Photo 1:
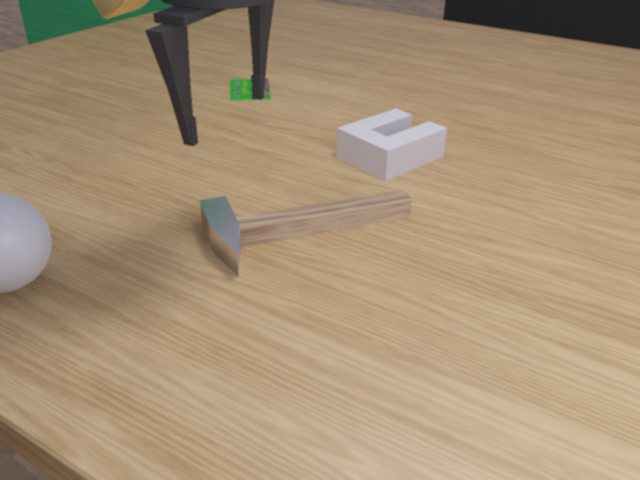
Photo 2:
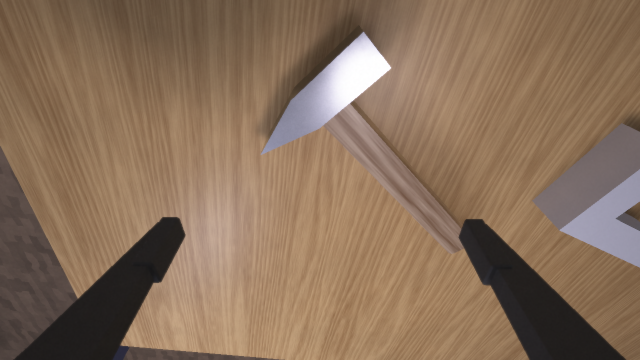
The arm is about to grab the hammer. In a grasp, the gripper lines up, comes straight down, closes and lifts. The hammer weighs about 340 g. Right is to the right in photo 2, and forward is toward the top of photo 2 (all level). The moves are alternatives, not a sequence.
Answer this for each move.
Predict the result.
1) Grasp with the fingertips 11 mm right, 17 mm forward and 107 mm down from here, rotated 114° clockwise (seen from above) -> It's held firmly, and lifts cleanly.
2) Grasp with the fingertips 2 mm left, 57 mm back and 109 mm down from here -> A finger hits the hammer on the way in.
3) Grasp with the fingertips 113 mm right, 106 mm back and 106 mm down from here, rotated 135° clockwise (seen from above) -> It swings in the fingers, since they grip too far from its center of mass.
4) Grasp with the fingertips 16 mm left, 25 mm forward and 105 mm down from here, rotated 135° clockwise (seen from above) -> The fingers miss it, and close on air.
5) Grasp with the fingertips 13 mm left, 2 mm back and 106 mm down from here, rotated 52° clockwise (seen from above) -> It's held firmly, and lifts cleanly.
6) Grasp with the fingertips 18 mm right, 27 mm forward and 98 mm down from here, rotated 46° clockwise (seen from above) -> It's held firmly, and lifts cleanly.
